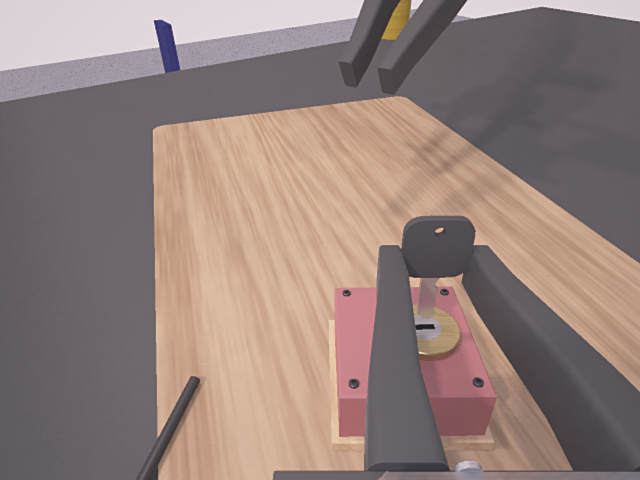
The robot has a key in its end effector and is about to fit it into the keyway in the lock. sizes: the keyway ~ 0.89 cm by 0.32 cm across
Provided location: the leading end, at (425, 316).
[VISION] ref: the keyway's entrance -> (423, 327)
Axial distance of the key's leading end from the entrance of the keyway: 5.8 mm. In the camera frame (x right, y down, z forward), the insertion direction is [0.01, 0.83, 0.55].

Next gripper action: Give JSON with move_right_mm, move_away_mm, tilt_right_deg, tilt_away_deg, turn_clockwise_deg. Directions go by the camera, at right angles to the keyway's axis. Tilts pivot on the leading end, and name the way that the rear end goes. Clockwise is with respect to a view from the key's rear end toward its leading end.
{"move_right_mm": 0.0, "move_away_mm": 0.1, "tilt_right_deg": 0, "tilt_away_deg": 0, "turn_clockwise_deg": 0}
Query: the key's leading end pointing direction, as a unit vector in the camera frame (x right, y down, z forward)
[0.02, 0.83, 0.55]
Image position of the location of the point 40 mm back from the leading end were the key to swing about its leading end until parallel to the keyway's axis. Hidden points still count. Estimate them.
(439, 233)
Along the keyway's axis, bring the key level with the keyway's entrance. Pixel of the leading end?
(423, 327)
